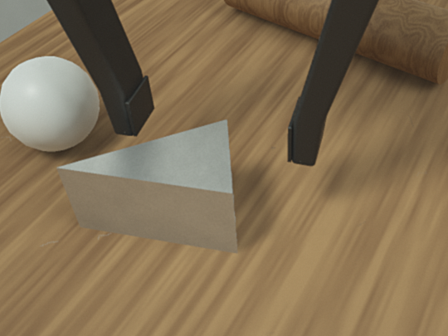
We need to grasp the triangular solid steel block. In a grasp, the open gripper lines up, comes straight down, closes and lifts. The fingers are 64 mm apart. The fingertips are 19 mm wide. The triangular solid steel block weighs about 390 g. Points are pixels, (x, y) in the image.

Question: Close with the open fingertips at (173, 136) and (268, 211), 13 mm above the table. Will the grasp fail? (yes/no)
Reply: yes
